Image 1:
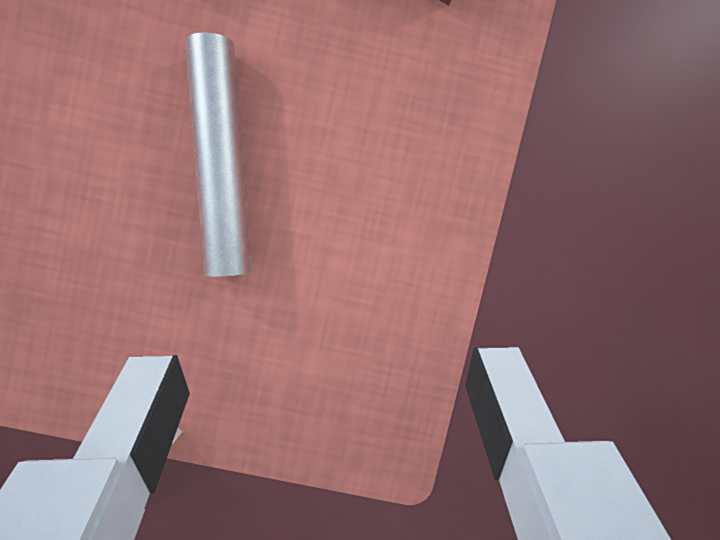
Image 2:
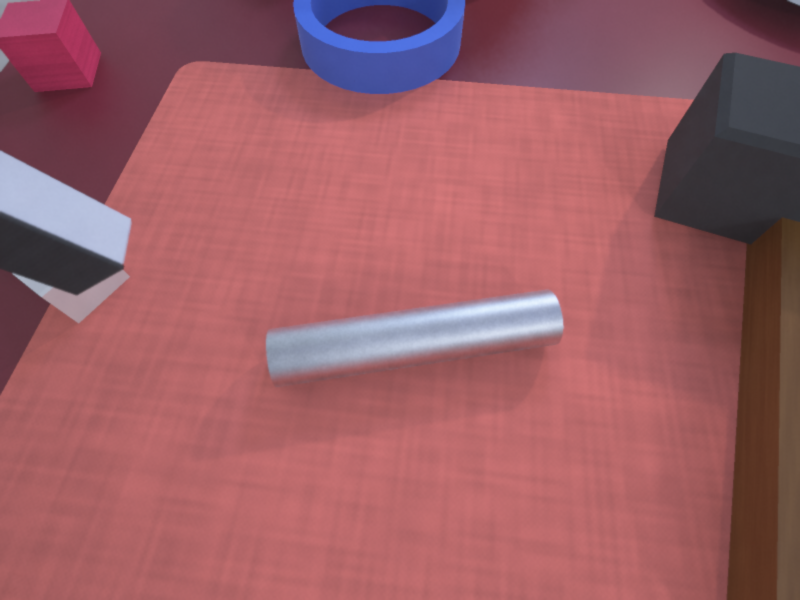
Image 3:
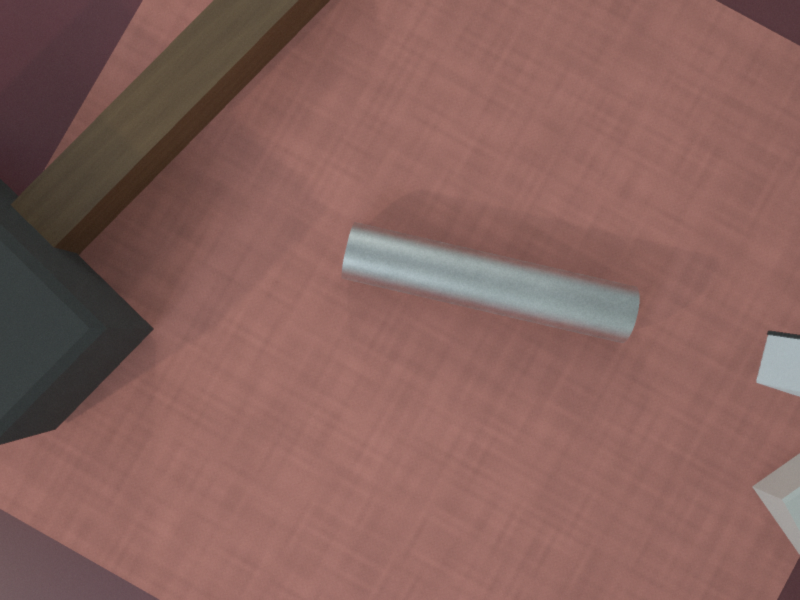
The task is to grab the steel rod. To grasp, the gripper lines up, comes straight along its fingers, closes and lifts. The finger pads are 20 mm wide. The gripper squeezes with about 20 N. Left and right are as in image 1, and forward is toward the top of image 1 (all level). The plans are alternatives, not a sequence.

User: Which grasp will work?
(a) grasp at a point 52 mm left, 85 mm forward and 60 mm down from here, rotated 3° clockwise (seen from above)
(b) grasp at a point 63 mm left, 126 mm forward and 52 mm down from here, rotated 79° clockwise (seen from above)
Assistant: (a)

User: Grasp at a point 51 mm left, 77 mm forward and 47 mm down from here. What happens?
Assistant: It slips out of the fingers as they lift.

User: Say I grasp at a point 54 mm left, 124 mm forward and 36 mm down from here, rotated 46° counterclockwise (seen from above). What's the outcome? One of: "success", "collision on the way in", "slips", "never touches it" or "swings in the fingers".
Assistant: never touches it

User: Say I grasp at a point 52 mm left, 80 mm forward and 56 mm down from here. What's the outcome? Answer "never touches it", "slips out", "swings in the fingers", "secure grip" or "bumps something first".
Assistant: secure grip

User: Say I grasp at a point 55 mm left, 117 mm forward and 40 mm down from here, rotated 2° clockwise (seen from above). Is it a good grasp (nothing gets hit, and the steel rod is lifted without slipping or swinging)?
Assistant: No.

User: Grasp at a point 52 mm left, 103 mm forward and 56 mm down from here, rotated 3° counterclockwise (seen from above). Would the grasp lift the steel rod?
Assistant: Yes.

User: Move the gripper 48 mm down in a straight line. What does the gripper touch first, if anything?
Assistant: Nothing

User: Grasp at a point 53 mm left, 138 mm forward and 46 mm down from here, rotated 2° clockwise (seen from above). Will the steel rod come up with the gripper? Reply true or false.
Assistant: false

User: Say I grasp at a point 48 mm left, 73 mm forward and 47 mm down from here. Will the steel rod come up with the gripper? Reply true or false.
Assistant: false

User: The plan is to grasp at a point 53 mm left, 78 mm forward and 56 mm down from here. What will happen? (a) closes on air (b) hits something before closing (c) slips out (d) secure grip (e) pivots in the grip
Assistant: d
